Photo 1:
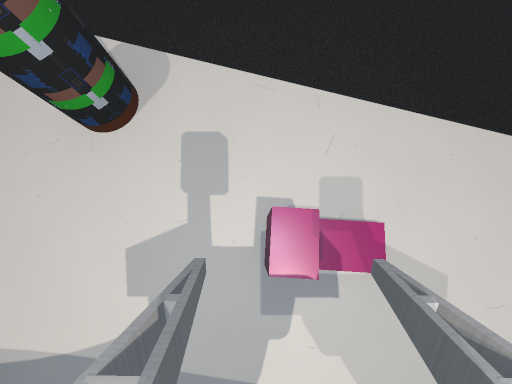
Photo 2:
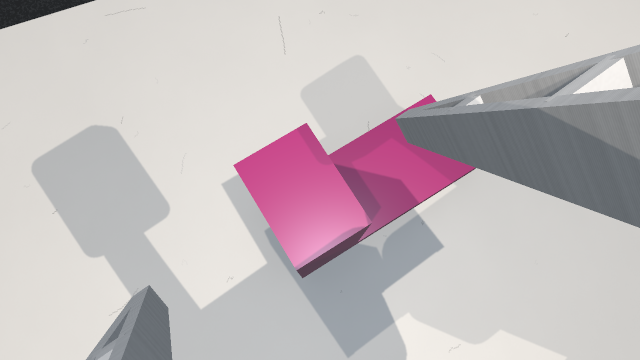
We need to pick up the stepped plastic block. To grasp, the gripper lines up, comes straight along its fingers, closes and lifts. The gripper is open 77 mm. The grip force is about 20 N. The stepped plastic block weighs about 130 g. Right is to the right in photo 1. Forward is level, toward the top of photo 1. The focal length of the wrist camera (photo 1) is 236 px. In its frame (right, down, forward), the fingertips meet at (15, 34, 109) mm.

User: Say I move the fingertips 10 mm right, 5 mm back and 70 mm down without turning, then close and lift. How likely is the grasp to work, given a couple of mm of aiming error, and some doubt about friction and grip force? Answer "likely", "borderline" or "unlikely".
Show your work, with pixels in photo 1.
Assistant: Open fingertips: (237, 261) and (340, 262)
Their height above the table: 48 mm
Way in: clear.
The fingers overlap it by 24 mm from their tips.
Width at the pads: 32 mm
Once gripped, the pads press on it head-on.
Weight: about 130 g
Center of mass: (304, 242)
The pads can hold that.
Answer: likely

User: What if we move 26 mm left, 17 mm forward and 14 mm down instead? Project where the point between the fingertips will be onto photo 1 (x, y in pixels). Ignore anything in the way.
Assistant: (235, 230)

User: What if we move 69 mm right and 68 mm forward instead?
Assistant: (418, 130)
